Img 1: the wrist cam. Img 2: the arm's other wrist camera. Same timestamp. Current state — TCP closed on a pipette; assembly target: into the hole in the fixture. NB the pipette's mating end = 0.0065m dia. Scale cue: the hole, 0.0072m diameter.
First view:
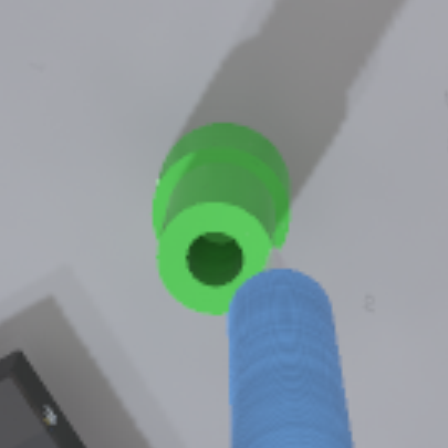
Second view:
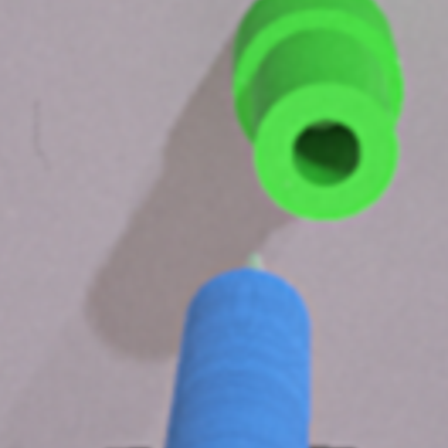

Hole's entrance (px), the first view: [215, 259]
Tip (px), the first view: [274, 252]
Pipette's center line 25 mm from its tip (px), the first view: [281, 336]
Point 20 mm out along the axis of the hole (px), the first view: [208, 310]
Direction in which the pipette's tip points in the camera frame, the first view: [-0.04, -0.47, 0.88]
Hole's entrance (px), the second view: [326, 153]
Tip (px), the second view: [253, 259]
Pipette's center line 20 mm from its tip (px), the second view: [247, 330]
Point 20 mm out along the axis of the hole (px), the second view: [335, 223]
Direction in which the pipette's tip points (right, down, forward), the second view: [0.04, -0.41, 0.91]
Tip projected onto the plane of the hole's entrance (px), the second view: [251, 204]
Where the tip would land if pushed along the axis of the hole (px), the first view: [275, 216]
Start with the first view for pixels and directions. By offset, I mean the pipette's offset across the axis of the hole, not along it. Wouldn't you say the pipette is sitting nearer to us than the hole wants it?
Yes
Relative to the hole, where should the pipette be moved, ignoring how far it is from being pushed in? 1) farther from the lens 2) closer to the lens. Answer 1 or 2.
1
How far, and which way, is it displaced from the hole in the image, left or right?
7 mm right
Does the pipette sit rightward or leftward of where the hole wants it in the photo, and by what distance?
Rightward, 7 mm
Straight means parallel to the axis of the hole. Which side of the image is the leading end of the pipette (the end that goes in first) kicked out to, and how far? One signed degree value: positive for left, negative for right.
2.7°
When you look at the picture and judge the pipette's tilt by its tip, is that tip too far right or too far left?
The tip is too far left.
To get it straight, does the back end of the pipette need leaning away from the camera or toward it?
Toward the camera
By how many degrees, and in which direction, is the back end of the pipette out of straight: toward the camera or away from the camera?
3.2°, away from the camera
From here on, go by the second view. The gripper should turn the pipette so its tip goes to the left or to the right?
So the tip goes to the left.
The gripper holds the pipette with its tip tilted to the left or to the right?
The tip is tilted to the right.
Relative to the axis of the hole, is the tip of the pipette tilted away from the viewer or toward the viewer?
Away
